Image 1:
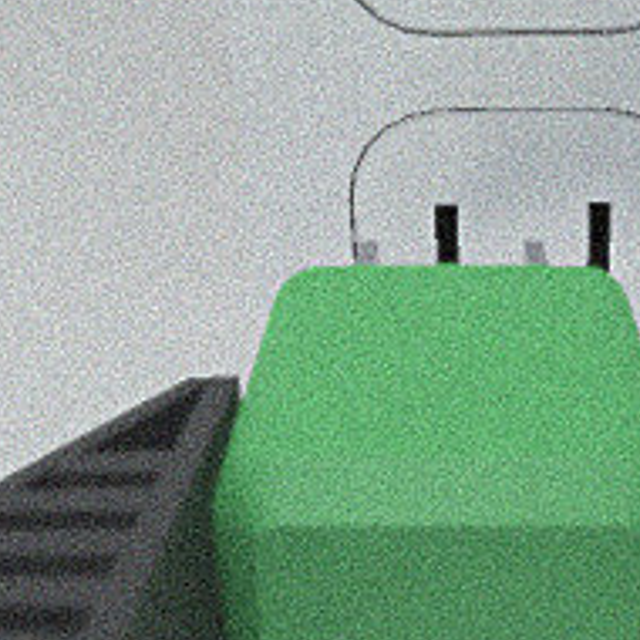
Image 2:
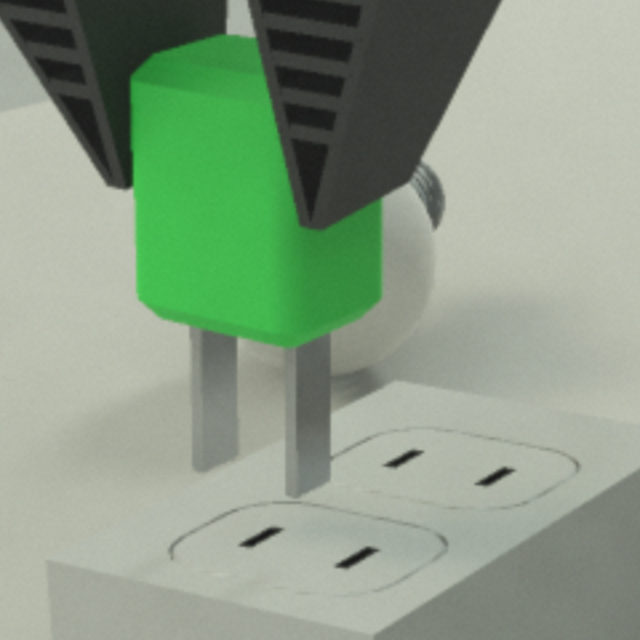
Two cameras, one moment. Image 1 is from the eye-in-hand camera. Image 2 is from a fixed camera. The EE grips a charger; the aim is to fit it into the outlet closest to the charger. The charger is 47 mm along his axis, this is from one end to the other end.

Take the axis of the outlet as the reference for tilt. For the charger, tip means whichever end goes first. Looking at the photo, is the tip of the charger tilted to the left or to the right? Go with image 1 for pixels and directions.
To the left.
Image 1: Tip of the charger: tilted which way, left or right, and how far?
2° to the left
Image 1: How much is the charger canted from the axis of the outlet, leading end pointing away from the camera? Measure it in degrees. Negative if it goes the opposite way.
0
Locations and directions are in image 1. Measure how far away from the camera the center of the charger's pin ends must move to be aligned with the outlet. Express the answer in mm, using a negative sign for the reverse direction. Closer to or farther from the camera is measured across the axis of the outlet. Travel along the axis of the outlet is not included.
0
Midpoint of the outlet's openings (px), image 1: (523, 240)
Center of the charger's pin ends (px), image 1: (451, 275)
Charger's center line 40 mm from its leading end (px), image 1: (451, 562)
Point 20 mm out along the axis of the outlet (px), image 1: (527, 340)
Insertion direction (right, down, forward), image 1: [0.04, -0.58, 0.82]
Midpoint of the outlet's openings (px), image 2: (308, 547)
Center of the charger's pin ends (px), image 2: (261, 478)
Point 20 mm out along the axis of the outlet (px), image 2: (301, 373)
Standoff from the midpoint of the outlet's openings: 7 mm
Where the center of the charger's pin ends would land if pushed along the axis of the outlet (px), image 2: (264, 538)
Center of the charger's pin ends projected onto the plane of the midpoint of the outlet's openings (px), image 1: (454, 243)
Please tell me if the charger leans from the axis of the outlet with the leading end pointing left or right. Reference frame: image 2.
Left
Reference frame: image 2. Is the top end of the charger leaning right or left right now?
Right
